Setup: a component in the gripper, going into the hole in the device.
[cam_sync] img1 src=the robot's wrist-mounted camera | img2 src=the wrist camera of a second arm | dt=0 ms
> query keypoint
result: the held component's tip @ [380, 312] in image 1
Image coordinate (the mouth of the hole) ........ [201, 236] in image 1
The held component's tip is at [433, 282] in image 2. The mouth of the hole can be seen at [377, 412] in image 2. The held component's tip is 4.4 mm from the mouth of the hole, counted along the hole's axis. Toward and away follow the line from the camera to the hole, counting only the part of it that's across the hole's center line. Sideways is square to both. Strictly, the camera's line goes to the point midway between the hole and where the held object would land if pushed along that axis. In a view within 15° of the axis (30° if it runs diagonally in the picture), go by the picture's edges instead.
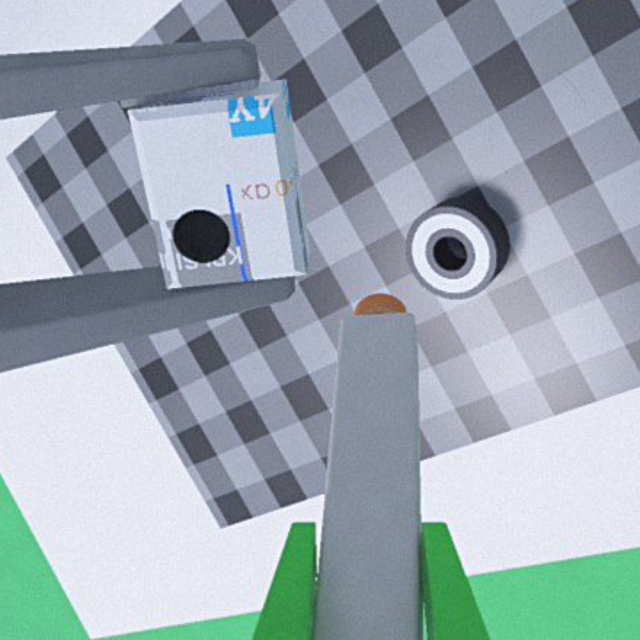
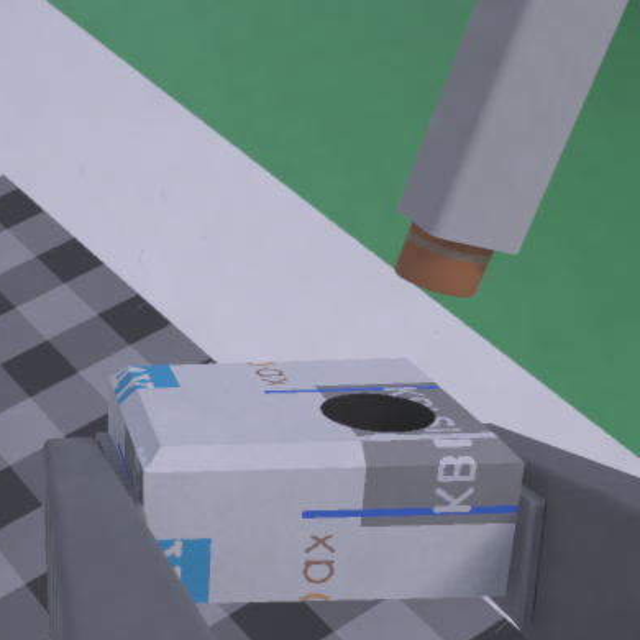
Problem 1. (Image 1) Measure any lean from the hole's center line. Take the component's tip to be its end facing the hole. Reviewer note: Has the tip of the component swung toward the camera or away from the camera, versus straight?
The tip has swung 15° toward the camera.

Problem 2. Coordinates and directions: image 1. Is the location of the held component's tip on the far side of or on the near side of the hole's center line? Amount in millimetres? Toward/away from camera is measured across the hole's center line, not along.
far side, 6.4 mm

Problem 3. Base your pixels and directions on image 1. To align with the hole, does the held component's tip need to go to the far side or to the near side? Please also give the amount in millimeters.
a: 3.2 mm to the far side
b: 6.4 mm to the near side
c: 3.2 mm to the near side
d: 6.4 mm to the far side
b

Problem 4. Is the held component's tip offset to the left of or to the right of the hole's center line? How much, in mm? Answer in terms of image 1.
right, 35.7 mm

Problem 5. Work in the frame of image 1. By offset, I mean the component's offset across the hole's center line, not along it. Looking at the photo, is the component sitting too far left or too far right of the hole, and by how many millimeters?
Too far right, 35.7 mm
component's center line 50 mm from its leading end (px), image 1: [372, 543]
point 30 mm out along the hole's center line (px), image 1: [167, 305]
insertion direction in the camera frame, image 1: [0.00, -0.39, 0.92]
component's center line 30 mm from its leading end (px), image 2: [533, 38]
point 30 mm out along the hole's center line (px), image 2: [406, 105]
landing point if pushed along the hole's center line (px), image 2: [429, 316]
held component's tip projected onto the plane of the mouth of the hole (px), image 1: [380, 302]
